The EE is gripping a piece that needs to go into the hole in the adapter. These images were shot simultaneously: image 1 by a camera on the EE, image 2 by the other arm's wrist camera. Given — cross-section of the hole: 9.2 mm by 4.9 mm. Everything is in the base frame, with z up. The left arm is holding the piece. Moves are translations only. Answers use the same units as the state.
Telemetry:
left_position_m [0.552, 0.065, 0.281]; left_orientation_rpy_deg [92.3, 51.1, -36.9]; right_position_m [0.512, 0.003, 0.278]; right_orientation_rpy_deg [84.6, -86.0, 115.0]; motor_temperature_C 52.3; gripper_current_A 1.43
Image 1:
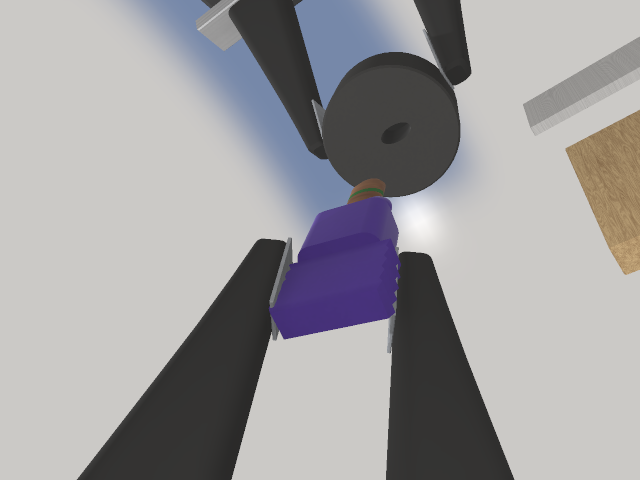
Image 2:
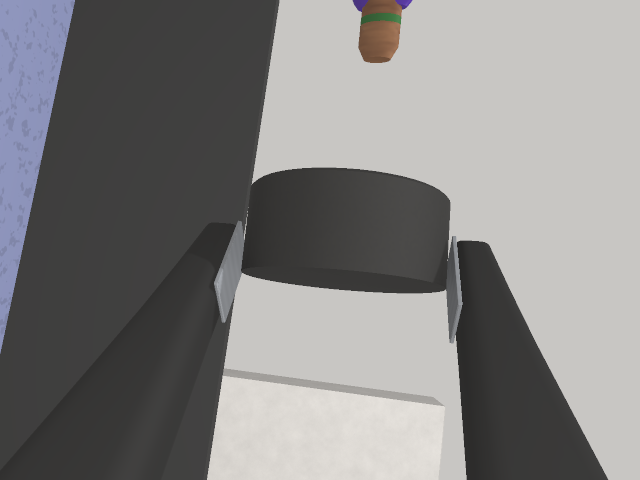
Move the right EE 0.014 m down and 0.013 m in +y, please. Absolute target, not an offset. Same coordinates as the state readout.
[0.512, 0.016, 0.264]

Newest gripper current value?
1.43 A
